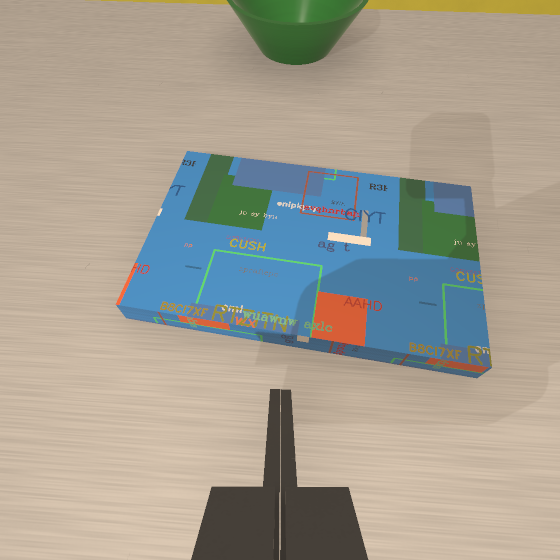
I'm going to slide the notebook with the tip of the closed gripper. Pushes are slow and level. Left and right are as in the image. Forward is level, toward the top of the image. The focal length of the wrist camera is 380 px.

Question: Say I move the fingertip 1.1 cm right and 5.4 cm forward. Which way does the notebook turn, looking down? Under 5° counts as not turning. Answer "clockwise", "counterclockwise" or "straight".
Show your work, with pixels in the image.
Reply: The push goes from (280, 410) to (303, 286).
In the image, it goes mostly up.
The center of mass is at (310, 247).
The push's line passes through the center of mass.
Pushing up, through the center of mass, slides it with almost no turn.
Answer: straight

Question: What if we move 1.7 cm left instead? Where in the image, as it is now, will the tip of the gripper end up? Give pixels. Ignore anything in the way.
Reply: (234, 410)

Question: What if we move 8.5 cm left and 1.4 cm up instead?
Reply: (35, 400)

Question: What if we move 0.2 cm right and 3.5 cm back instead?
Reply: (287, 518)

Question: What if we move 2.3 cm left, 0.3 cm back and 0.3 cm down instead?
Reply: (220, 419)

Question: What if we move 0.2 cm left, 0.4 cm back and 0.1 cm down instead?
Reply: (274, 421)

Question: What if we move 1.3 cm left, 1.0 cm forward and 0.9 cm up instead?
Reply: (245, 375)
